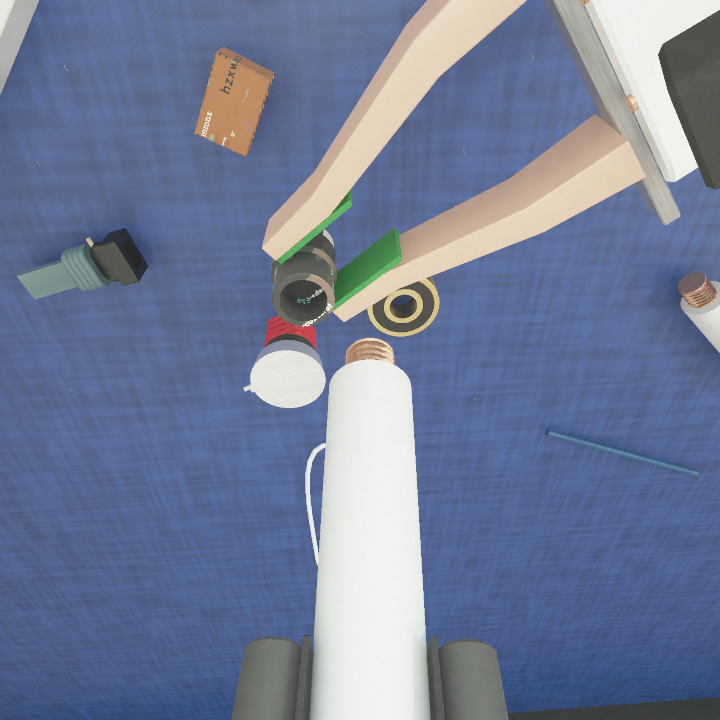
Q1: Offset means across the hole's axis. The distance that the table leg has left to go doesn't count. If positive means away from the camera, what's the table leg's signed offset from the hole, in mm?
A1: +3.9 mm
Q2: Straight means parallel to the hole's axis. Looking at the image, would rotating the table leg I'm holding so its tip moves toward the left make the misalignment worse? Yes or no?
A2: No
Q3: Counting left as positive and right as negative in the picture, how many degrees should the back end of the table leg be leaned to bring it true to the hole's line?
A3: -5°
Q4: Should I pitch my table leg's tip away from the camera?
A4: Yes.
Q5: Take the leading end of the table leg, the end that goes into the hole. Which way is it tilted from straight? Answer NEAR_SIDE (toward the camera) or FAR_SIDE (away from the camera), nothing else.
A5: NEAR_SIDE
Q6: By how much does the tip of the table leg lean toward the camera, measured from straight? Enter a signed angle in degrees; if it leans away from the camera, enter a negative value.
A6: 4°
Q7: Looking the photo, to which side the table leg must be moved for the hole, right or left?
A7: Left
